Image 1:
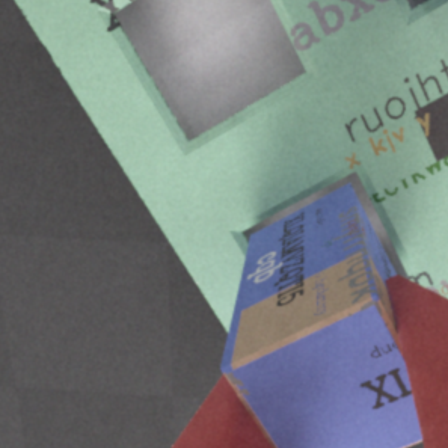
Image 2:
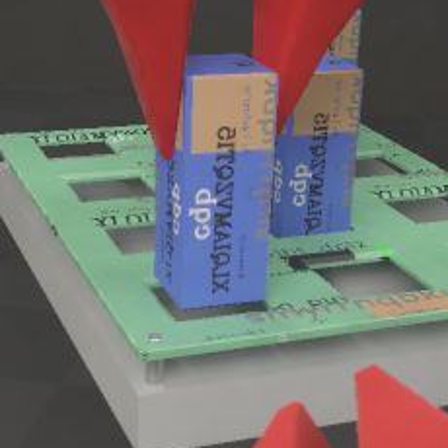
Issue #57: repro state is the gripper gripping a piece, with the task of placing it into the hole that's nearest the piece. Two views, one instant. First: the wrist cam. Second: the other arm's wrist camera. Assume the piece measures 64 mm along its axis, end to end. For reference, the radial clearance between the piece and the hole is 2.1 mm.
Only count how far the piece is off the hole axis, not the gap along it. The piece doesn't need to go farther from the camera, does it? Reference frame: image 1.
Yes, it does.
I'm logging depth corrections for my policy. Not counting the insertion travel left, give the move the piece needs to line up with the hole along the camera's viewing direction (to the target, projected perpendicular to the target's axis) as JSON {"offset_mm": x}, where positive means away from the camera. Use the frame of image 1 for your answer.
{"offset_mm": 0.9}
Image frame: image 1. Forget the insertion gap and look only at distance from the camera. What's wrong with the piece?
Too close to the camera.
